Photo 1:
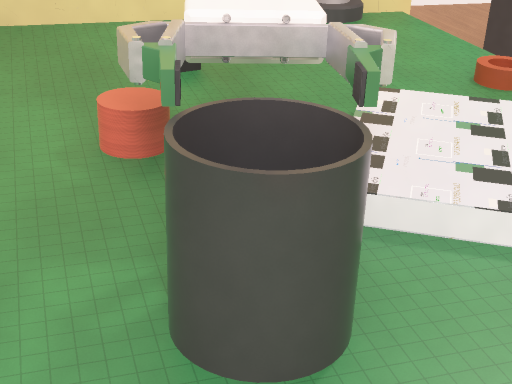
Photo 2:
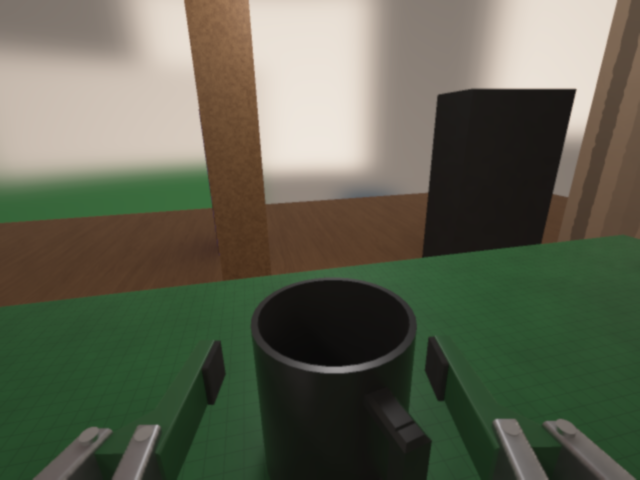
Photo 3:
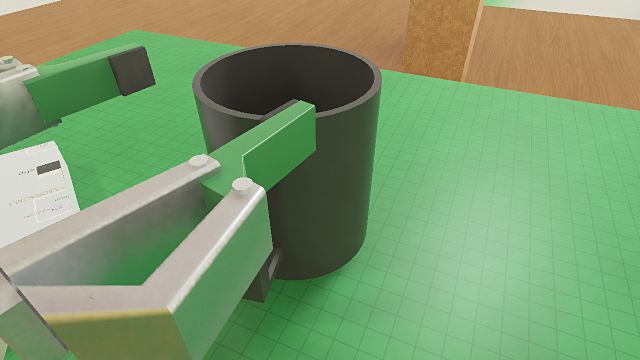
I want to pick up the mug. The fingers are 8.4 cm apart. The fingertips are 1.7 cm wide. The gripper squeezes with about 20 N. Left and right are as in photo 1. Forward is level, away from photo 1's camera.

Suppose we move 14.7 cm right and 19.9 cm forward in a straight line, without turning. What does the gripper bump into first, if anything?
Nothing
